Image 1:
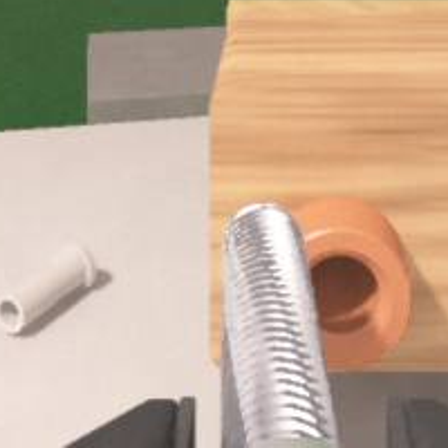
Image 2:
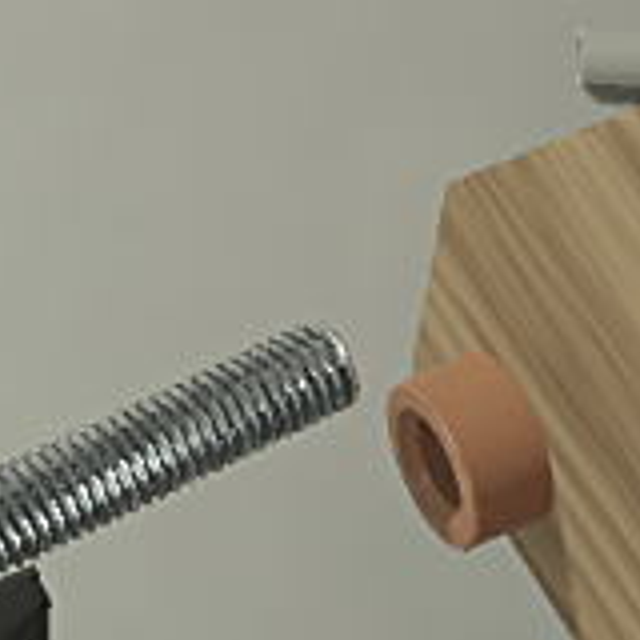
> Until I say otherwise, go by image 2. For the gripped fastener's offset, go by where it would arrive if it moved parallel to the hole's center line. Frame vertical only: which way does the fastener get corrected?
Toward the bottom

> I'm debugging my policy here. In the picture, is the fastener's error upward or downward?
Upward

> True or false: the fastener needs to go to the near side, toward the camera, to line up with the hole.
False

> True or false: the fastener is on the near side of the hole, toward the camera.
True

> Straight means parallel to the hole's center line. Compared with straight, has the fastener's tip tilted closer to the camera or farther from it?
Farther from the camera.

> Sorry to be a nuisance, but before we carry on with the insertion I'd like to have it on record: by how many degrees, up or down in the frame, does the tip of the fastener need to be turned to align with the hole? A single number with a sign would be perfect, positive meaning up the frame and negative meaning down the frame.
-3°
